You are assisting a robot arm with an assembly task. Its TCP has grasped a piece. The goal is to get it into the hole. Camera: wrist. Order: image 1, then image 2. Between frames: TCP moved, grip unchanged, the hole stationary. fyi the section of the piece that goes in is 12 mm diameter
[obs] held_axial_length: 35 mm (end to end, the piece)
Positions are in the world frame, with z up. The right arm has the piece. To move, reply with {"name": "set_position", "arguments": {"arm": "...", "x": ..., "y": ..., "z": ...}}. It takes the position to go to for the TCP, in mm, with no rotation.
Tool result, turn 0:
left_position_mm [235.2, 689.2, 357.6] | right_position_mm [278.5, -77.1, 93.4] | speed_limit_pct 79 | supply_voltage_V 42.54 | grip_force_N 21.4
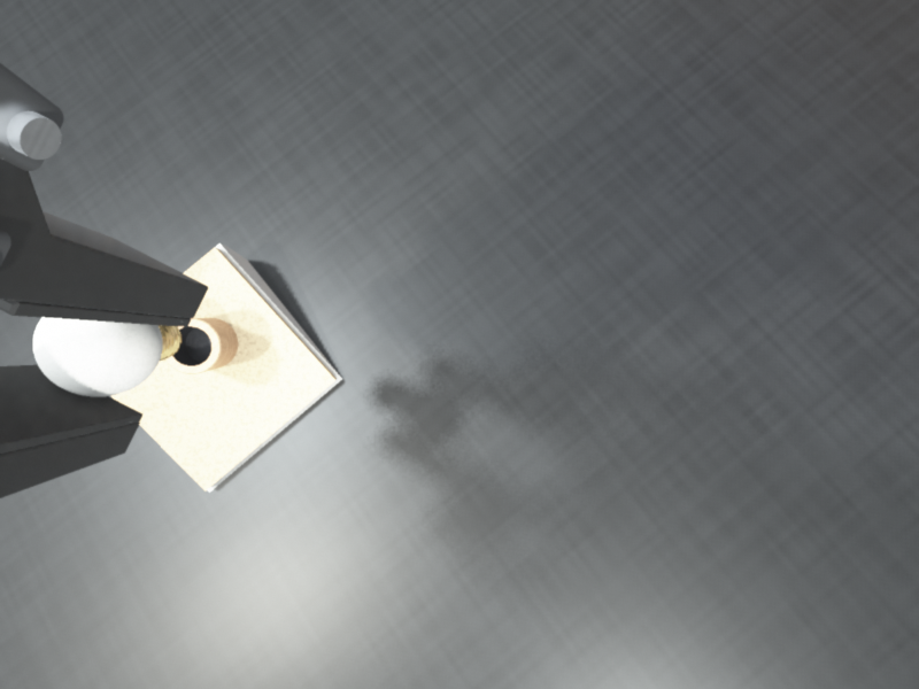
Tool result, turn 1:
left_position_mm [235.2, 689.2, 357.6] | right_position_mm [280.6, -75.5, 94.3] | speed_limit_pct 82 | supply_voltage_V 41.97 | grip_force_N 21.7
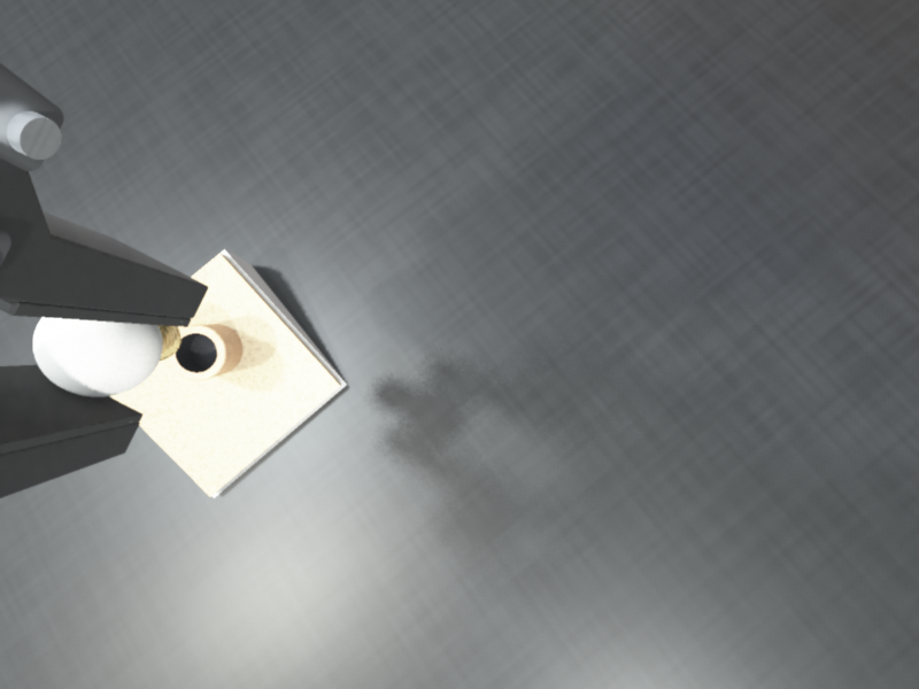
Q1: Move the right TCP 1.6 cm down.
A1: {"name": "set_position", "arguments": {"arm": "right", "x": 280.6, "y": -75.5, "z": 78.3}}
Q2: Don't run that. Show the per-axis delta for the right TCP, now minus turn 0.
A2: [2.1, 1.6, 0.9]
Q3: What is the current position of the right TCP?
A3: [280.6, -75.5, 94.3]
